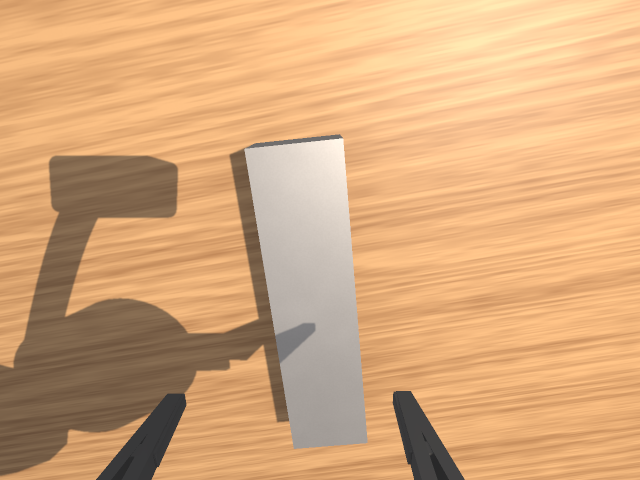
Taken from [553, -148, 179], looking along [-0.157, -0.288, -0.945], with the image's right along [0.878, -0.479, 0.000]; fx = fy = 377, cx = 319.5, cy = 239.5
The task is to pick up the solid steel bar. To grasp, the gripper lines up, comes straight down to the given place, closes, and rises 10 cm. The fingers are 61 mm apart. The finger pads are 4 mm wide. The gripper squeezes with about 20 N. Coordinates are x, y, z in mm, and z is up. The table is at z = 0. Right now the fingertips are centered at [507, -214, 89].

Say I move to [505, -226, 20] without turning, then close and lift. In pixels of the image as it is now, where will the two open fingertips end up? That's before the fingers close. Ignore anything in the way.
[246, 311] and [374, 309]

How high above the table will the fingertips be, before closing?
20 mm

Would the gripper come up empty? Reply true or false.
false
